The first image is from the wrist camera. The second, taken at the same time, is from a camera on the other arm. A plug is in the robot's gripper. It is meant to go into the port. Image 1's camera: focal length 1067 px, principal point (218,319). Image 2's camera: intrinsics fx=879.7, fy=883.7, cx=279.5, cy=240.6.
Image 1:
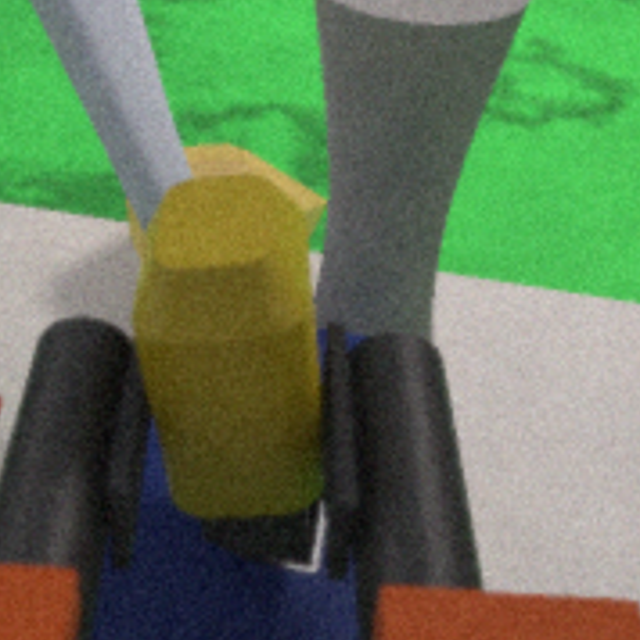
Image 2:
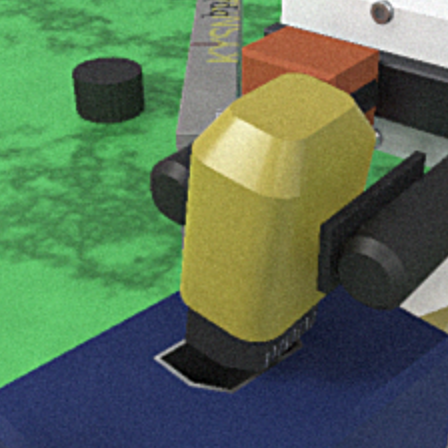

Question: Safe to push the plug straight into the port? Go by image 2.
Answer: No. Tilt the plug's top 6.7° to the left and 5.4° away from the viewer, pivoting on its tip. Twist it 8.9° clockwise, as seen from its top. Move the plug 3.4 mm to the left and 1.2 mm toward the viewer. Then guide it straight in.
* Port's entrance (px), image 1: (271,493)
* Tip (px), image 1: (257,493)
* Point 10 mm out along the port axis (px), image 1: (275,442)
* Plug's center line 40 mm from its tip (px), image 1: (220,250)
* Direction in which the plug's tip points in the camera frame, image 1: [0.12, 0.78, 0.62]
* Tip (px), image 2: (256,328)
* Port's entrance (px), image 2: (237,347)
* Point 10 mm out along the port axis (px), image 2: (236,301)
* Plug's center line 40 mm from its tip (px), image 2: (289,130)
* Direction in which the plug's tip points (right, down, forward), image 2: [-0.13, 0.77, 0.62]
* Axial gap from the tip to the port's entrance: 3.2 mm
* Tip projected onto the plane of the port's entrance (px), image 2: (256,342)
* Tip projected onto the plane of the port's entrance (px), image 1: (256,509)
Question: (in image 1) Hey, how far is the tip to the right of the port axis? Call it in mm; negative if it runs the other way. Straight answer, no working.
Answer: -1.9
